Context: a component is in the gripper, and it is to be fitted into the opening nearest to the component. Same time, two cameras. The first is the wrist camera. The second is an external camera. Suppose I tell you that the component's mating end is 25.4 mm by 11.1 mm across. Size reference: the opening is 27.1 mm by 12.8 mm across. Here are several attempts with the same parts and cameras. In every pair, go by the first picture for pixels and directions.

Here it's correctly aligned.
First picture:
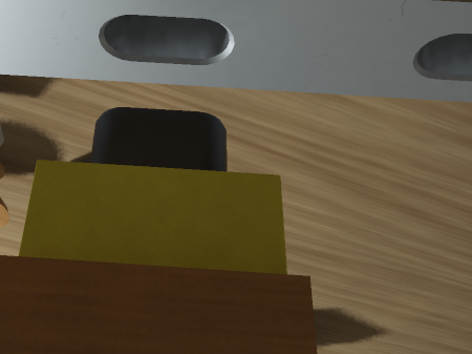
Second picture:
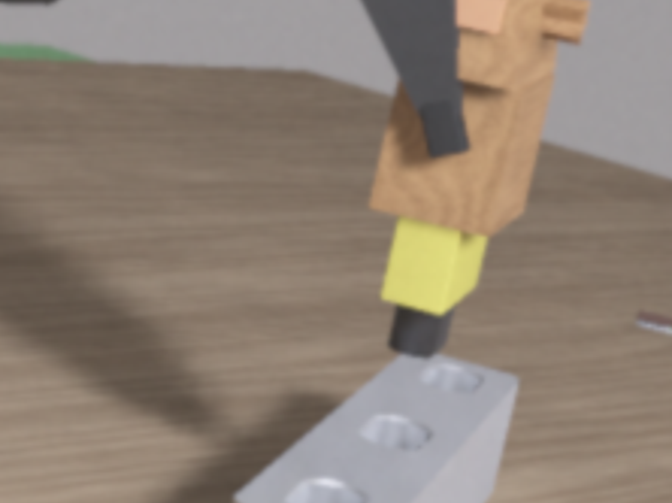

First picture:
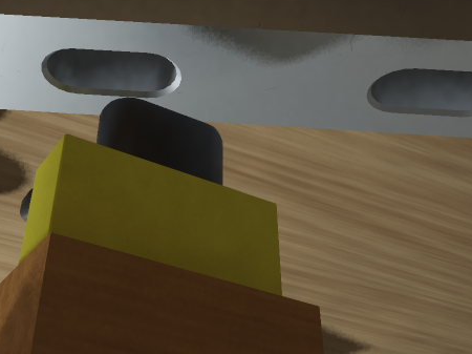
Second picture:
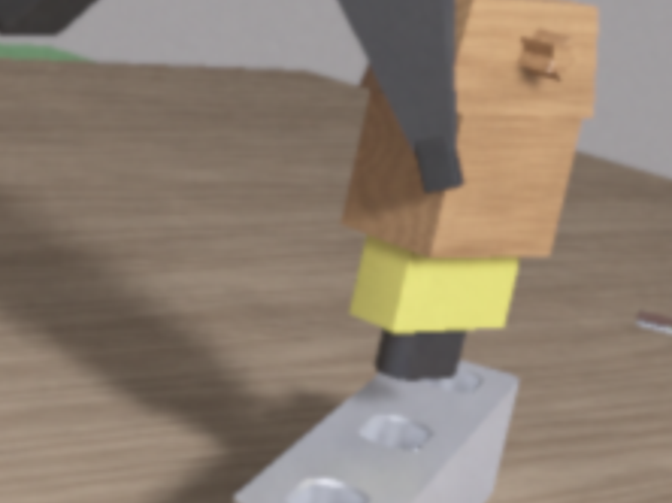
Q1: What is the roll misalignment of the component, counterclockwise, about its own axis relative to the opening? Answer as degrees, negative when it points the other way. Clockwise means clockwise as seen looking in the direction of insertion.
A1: -27

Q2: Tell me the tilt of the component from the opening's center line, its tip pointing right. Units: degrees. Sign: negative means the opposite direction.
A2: 0

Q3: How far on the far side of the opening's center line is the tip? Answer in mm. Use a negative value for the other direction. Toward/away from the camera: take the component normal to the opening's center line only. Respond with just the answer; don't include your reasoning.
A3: -1

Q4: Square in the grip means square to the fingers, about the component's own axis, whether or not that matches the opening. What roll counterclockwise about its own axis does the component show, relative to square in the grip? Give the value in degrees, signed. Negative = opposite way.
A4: -27

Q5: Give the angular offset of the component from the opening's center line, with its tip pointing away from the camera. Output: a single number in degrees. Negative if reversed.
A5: 0

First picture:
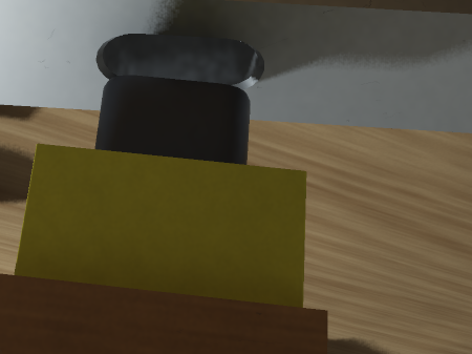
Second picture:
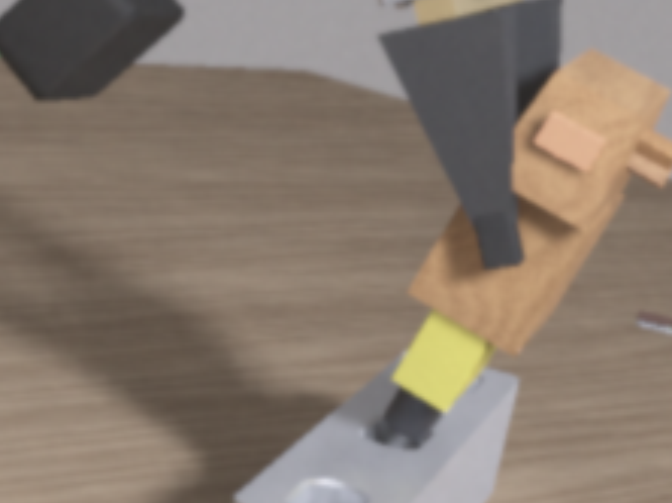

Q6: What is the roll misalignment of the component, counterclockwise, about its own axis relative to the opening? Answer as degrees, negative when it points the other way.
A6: 0

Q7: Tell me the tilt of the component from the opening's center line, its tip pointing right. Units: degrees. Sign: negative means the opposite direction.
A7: 3

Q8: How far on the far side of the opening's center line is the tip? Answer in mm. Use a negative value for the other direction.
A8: 2

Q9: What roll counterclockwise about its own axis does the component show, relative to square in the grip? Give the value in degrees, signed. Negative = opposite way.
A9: 0

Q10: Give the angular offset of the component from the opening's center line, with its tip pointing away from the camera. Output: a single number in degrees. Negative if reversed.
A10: -17

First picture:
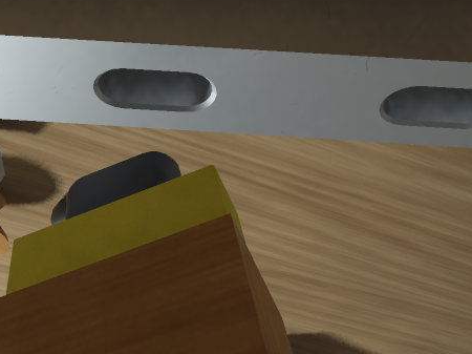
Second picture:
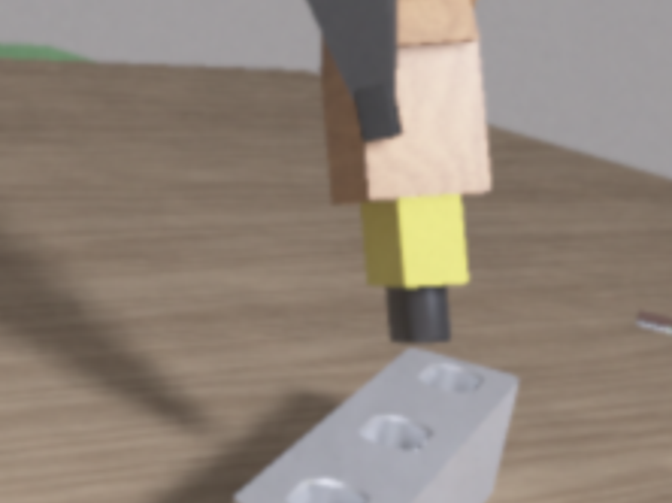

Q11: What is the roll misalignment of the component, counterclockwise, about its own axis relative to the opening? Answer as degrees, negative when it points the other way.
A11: 24

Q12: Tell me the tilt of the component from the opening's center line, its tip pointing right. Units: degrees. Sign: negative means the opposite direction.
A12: -6

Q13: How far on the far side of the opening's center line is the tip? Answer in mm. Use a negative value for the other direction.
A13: 2

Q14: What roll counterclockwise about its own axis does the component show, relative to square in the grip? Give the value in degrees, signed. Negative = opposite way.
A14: 26

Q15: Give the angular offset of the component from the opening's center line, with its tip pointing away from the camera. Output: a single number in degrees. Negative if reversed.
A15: 19

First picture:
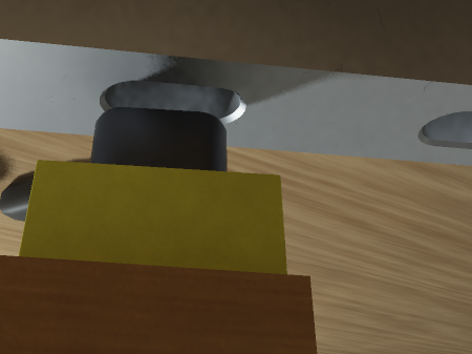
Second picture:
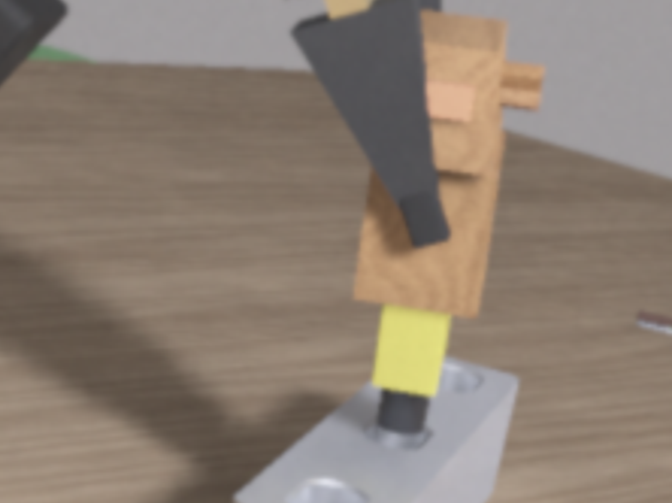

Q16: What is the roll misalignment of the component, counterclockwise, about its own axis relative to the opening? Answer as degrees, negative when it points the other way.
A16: 9

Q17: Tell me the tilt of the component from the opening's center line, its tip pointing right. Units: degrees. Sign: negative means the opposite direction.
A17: 3

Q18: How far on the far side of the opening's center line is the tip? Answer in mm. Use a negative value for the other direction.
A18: 0

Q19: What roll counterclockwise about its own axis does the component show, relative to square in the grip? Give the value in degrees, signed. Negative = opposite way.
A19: 0

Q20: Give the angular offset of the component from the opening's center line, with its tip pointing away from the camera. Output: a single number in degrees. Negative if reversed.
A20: 5
